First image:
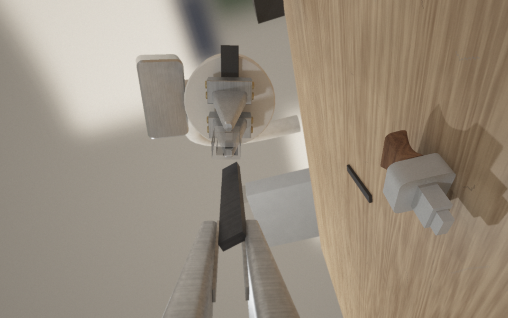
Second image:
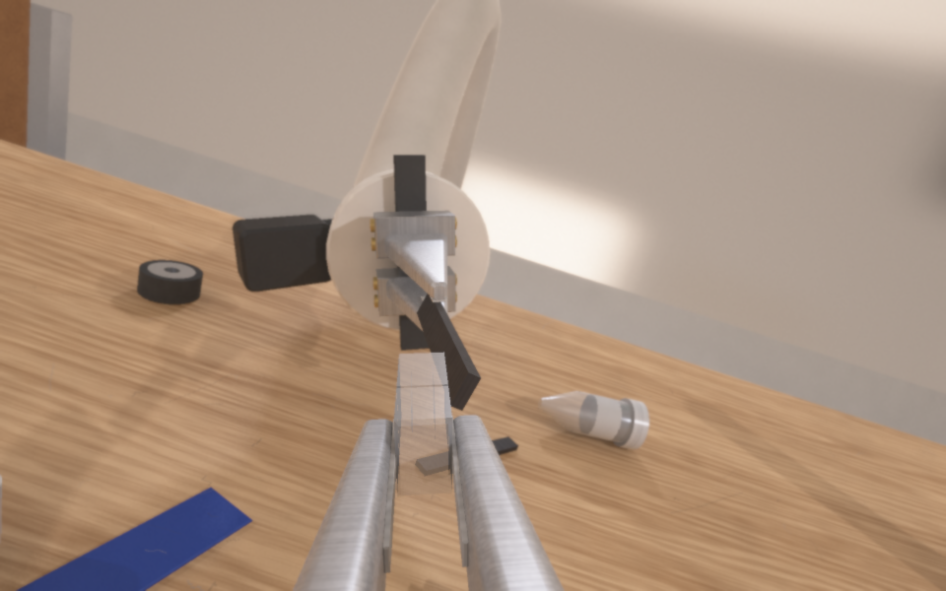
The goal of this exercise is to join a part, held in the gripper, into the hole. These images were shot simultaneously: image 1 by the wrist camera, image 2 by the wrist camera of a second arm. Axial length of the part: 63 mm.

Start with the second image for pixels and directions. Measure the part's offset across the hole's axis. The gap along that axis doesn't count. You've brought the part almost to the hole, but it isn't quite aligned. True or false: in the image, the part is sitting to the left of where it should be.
False
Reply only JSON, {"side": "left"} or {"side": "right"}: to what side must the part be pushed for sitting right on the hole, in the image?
{"side": "left"}
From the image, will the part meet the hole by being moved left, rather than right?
Yes
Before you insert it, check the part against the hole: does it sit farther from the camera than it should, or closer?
Farther
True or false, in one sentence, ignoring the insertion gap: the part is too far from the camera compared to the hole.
True, it is too far from the camera.
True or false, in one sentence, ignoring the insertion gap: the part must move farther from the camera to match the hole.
False, it must not move farther from the camera.
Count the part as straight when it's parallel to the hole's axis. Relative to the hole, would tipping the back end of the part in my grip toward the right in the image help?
Yes
